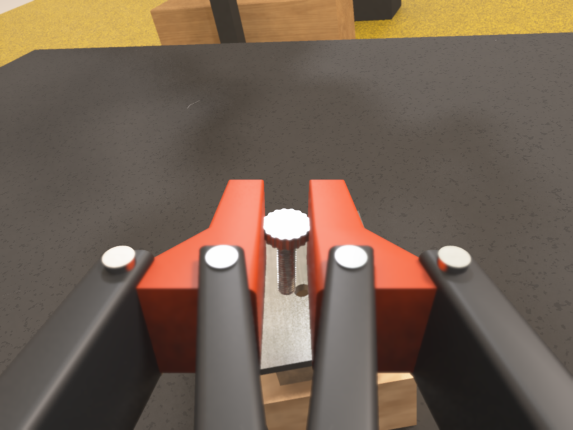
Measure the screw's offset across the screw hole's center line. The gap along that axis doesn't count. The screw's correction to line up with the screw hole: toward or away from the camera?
Away
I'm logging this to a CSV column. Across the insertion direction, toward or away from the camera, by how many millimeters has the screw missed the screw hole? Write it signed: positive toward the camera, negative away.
12.2
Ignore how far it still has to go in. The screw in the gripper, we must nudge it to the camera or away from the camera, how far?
Away from the camera, 12.2 mm.
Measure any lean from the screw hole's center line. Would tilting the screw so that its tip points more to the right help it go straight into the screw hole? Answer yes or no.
yes
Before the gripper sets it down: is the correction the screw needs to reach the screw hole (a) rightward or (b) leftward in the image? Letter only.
a
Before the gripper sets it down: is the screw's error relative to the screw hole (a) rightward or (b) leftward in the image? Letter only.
b
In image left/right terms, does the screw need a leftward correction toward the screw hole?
No
